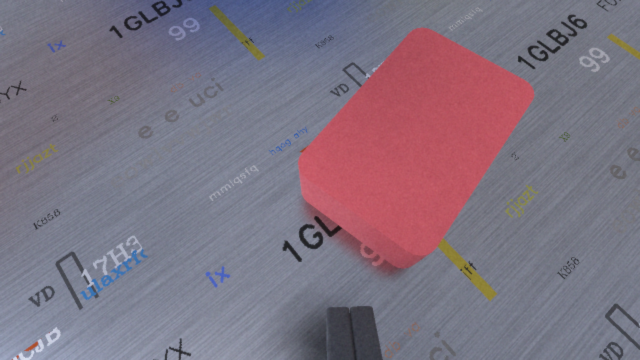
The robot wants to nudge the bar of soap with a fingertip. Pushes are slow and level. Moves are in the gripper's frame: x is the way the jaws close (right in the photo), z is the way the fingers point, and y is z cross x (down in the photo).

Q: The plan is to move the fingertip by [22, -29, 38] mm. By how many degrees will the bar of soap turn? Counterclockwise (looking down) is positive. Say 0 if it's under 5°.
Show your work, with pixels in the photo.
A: The push goes from [348, 328] to [398, 192].
In the photo, it goes mostly up.
The center of mass is at [413, 142]. Projected to the push's height, it's at [415, 137].
The push's line passes through the center of mass.
Pushing up, through the center of mass, slides it with almost no turn.
Answer: 0
